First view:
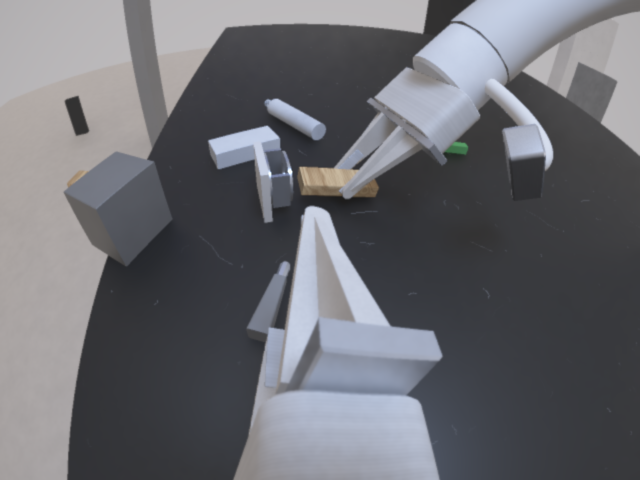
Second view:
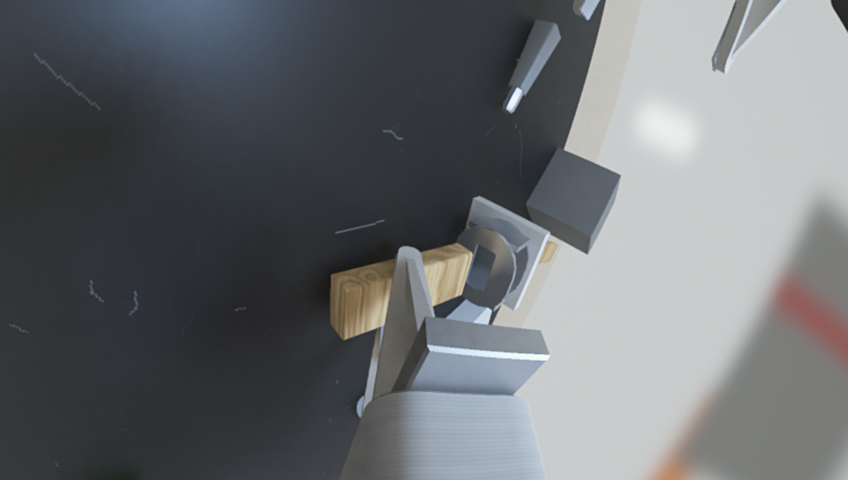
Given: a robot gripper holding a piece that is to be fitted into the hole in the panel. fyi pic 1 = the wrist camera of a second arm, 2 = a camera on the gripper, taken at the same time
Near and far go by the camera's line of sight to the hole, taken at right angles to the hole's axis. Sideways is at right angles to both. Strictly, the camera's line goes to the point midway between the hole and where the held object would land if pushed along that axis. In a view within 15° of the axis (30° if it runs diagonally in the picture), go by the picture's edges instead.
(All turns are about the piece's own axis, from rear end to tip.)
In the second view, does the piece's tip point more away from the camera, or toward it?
away

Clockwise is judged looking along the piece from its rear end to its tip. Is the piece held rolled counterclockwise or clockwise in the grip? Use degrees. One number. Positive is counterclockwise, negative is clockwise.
10

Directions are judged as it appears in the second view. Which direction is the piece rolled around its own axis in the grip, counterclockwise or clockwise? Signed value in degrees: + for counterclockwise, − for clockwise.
10
